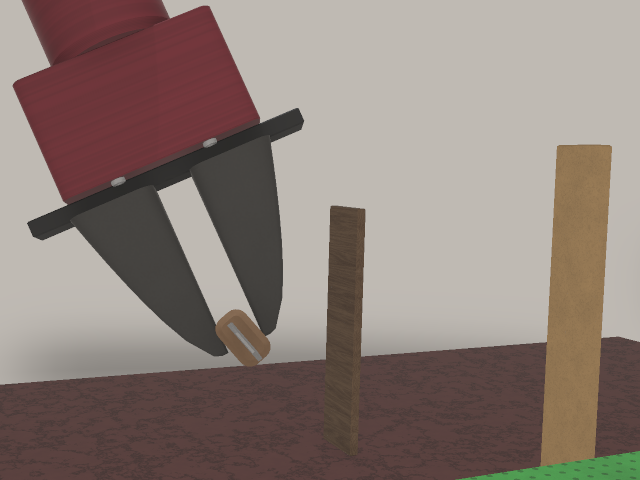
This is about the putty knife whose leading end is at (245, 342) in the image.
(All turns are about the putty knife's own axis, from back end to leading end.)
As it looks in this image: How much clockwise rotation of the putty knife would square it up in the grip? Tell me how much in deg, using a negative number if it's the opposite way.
17.0
